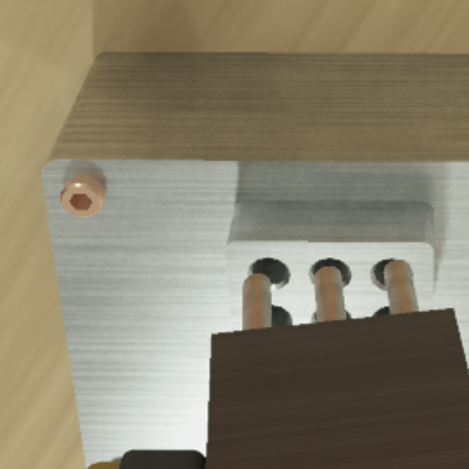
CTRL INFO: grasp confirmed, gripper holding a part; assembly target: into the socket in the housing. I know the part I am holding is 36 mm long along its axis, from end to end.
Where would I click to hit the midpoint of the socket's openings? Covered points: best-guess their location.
(331, 298)
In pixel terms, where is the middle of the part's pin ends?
(328, 306)
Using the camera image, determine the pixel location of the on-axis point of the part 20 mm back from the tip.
(342, 456)
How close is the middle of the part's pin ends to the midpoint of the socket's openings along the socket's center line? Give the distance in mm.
14.6 mm
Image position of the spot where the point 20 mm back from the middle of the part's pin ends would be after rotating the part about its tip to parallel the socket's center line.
(312, 467)
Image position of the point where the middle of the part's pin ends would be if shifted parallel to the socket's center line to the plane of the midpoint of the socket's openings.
(337, 215)
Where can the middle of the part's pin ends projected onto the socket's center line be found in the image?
(321, 394)
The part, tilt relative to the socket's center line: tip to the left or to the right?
left
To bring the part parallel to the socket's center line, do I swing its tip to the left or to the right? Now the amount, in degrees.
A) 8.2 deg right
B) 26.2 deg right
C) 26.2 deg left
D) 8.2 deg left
A
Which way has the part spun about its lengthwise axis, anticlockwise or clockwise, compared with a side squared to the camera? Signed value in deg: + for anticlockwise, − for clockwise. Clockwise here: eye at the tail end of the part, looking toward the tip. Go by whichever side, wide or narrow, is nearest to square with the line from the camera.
-2.9
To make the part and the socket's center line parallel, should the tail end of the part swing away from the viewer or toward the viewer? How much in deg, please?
away, 4.4 deg
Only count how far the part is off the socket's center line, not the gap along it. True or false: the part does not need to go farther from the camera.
False
